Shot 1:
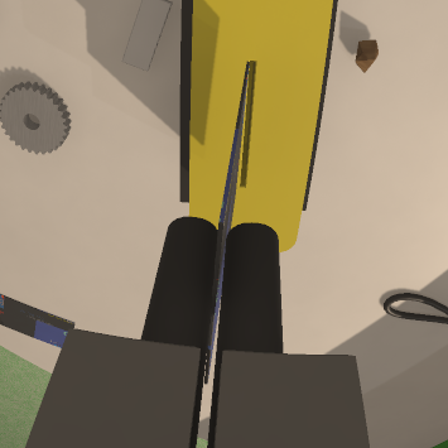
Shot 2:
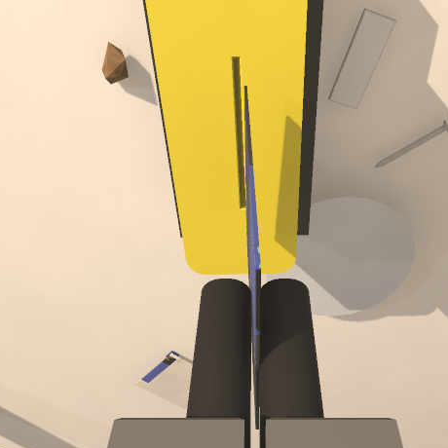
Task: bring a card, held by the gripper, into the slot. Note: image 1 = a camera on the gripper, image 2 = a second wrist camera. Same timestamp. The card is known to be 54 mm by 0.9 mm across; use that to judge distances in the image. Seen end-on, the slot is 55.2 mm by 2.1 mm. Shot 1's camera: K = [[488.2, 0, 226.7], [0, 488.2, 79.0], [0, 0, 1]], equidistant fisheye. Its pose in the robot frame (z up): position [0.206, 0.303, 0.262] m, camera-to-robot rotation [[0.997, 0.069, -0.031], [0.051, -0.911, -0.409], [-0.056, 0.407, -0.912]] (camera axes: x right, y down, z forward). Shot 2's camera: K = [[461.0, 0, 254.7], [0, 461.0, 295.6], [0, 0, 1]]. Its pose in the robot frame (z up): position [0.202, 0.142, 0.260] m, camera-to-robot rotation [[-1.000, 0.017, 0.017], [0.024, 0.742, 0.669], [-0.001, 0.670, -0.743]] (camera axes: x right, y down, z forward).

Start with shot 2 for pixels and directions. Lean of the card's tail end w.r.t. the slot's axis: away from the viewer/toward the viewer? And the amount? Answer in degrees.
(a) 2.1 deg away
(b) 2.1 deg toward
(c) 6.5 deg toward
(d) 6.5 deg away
a

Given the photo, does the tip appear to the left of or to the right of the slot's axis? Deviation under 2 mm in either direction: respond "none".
Right

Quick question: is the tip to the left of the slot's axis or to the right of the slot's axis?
Right

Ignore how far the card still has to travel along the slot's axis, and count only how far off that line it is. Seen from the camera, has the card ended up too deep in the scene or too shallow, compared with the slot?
Too deep

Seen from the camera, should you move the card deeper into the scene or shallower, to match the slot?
Shallower

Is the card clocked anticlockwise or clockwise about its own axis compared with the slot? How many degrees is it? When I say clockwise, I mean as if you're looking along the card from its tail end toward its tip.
1.4 deg clockwise

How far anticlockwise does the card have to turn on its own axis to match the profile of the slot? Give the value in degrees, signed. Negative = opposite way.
1.4

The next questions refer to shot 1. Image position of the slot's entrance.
(247, 128)

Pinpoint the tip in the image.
(241, 132)

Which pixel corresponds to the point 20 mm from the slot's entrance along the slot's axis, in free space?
(246, 157)

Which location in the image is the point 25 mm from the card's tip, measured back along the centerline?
(235, 169)

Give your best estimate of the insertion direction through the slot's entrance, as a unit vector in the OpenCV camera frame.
[0.06, -0.41, 0.91]

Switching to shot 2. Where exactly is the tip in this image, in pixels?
(246, 166)

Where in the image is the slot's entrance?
(240, 142)

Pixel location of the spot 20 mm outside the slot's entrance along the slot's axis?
(238, 167)

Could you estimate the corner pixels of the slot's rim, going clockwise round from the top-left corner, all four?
(232, 59), (239, 58), (245, 208), (240, 208)

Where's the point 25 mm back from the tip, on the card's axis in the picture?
(248, 206)

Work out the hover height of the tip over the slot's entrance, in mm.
10

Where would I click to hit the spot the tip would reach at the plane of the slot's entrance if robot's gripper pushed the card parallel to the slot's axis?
(247, 153)

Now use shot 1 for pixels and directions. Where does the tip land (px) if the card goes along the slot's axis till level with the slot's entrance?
(241, 118)

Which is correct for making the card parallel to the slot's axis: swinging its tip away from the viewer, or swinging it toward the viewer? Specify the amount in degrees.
2.3 deg toward

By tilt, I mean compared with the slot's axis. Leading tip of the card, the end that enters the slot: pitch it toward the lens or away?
Toward the lens

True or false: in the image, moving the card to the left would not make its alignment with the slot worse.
False

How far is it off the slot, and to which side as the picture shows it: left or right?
2 mm to the left
